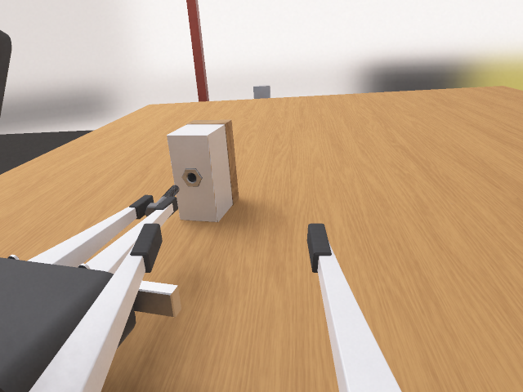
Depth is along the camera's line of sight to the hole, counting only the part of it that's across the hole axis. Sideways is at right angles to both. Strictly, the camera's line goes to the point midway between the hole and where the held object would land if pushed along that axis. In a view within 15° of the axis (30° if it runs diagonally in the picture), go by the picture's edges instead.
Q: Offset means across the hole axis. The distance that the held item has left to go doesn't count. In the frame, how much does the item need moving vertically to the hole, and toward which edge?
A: 1 mm, toward the bottom edge

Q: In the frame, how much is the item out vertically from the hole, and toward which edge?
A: 1 mm, toward the top edge

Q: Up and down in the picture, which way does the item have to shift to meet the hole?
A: Down

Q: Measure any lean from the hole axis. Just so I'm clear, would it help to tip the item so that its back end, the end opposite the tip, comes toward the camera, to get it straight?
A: No

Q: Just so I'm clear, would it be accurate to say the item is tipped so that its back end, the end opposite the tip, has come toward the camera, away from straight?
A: Yes

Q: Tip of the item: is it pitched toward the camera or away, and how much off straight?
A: Away, 6°

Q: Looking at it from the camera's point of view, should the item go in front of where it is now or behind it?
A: behind
